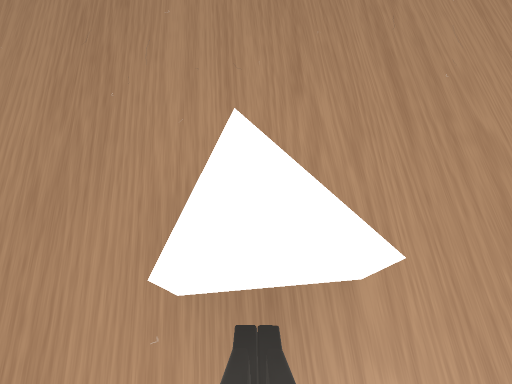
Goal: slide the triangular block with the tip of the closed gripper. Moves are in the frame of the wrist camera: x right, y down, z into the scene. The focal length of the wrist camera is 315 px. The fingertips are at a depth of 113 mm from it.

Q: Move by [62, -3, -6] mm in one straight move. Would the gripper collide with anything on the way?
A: No.

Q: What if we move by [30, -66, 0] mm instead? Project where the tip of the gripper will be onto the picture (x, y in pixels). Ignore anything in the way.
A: [340, 166]
